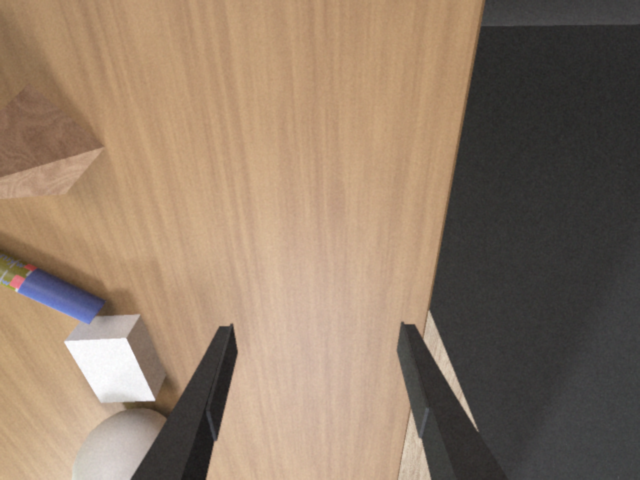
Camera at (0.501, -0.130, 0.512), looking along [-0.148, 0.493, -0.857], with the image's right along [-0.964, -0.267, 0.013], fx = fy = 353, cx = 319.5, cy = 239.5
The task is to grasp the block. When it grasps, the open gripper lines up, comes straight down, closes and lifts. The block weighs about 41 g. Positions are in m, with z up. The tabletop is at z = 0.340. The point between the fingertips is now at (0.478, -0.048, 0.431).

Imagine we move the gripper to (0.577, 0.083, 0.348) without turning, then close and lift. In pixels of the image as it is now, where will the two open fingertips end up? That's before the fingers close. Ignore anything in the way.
(81, 353) and (160, 352)

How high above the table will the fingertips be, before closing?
0.008 m

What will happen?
It's held firmly, and lifts cleanly.

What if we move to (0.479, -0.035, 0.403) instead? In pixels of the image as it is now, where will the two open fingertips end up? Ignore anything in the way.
(243, 308) and (370, 306)

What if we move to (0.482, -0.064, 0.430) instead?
(229, 298) and (403, 296)

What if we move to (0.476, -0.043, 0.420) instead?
(246, 326) and (393, 325)

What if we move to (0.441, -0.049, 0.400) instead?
(340, 297) and (467, 296)
